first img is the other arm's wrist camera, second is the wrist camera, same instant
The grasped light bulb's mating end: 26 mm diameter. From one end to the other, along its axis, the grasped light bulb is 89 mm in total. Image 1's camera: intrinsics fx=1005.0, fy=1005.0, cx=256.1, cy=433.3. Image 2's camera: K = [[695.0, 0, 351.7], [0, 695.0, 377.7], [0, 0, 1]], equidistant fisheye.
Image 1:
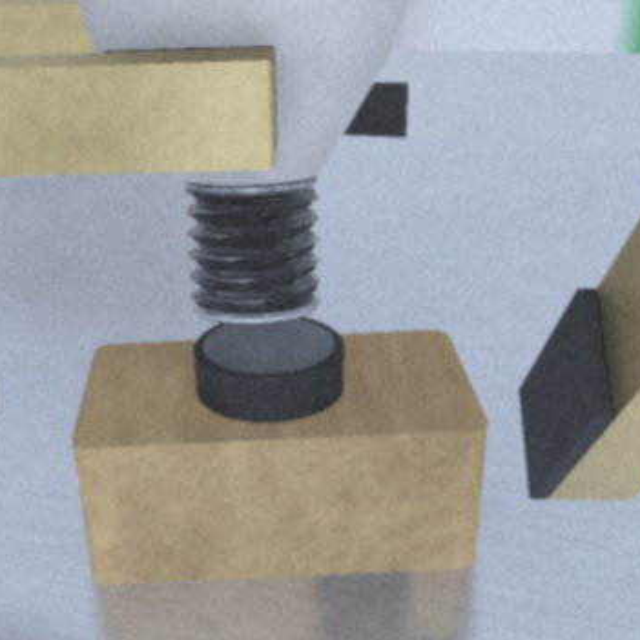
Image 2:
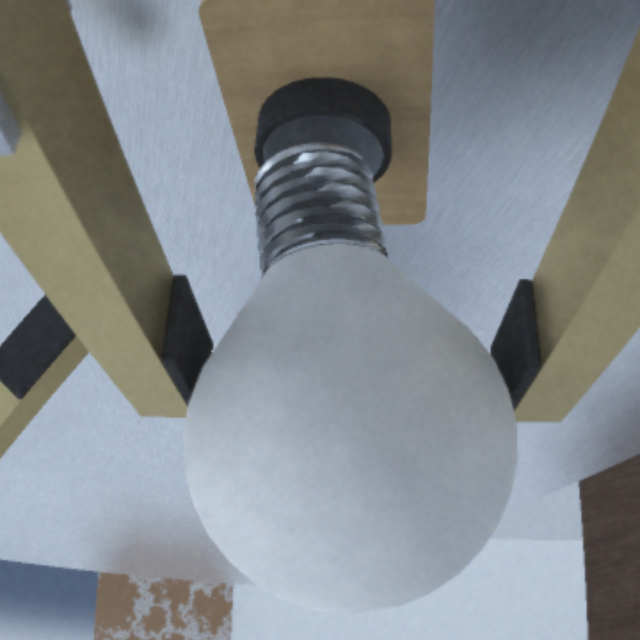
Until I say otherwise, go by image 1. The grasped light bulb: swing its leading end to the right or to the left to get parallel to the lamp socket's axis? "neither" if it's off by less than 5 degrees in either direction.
neither
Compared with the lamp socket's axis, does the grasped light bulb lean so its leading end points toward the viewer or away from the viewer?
toward
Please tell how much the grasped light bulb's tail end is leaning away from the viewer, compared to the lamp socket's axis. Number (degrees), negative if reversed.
9
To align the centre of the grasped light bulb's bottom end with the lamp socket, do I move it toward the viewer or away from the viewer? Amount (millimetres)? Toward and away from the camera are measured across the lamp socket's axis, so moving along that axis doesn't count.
2 mm away
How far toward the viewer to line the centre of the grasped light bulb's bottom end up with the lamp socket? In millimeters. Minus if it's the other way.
-2
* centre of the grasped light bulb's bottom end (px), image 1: (256, 309)
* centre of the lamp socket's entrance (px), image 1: (268, 343)
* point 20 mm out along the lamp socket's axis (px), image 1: (265, 250)
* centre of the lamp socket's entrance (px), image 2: (322, 156)
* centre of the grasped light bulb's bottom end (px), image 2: (312, 179)
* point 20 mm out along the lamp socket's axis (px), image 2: (319, 228)
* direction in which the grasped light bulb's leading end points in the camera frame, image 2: [-0.14, -0.91, 0.38]
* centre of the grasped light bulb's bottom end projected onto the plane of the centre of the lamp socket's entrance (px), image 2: (314, 150)
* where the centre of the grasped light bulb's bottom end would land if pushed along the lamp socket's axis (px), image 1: (257, 347)
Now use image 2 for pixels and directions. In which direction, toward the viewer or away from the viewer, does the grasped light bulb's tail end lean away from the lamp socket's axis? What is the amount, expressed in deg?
1 degree toward
